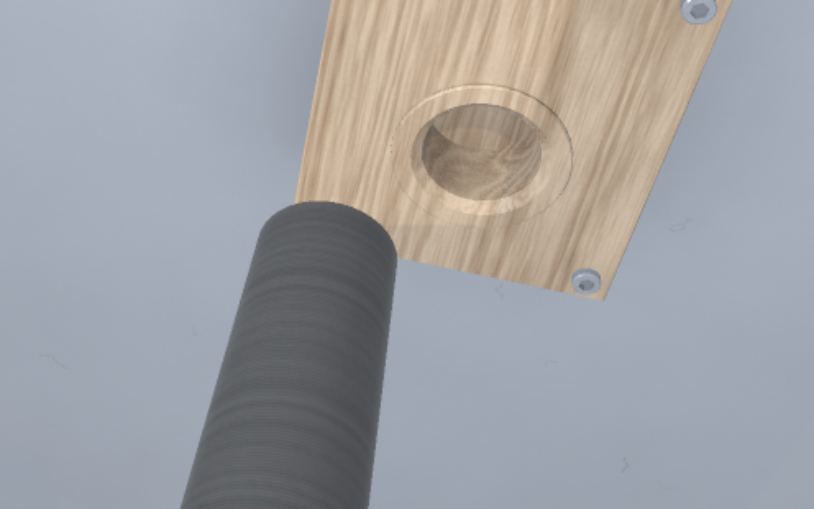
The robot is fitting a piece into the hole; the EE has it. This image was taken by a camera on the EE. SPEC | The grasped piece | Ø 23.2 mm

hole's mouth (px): (481, 161)
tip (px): (326, 255)
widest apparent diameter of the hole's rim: 121 px
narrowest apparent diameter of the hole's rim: 94 px
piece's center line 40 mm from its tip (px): (282, 474)
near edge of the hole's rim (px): (488, 112)
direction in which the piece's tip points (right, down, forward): [0.11, -0.51, 0.85]
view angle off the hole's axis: 39°
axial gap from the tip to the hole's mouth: 36.1 mm
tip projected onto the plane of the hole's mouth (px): (353, 122)
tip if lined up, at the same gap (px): (477, 299)
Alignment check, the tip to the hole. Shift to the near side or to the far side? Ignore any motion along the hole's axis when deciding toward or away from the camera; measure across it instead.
far side
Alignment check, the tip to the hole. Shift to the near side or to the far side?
far side
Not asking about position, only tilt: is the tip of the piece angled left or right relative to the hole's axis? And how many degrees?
0°
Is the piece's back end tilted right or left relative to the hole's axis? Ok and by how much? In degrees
0°
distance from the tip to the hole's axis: 25.9 mm
